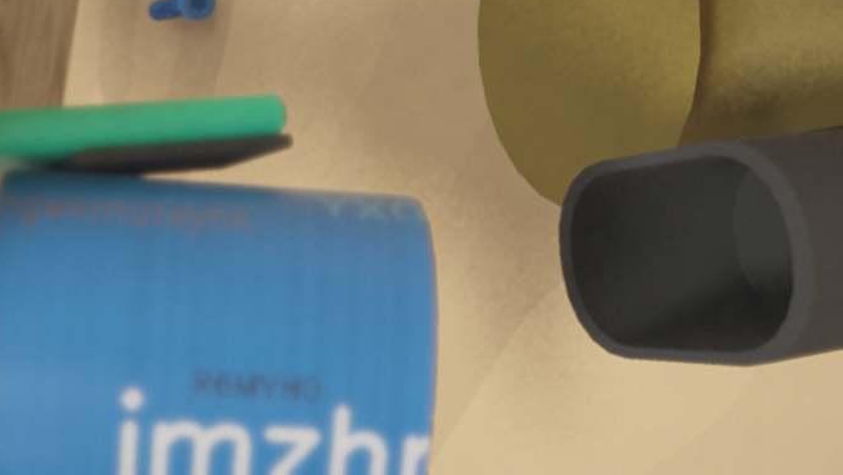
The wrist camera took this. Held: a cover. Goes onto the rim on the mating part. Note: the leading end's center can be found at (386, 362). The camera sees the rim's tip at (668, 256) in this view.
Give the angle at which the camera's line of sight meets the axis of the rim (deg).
49.8
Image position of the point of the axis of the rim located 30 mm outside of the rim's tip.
(396, 293)
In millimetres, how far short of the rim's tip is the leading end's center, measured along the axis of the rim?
34.2 mm
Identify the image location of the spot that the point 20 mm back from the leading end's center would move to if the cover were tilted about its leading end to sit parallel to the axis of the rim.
(151, 400)
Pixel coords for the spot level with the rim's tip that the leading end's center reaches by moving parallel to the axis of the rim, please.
(711, 309)
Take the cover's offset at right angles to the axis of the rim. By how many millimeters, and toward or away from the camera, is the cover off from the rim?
4.4 mm toward the camera.
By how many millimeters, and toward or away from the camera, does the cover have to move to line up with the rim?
4.4 mm away from the camera.
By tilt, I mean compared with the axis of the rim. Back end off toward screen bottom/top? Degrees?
Toward screen top, 11.8°
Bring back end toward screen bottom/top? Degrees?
Toward screen bottom, 11.8°
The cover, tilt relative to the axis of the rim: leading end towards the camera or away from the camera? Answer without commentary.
towards
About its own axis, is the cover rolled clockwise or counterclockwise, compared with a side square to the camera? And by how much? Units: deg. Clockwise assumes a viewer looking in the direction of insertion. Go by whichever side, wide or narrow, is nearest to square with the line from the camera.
3.6° clockwise
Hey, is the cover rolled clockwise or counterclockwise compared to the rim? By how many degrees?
0.7° clockwise
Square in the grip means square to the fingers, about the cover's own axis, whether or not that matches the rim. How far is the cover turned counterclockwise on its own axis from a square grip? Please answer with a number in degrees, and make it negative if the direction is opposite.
+0.9
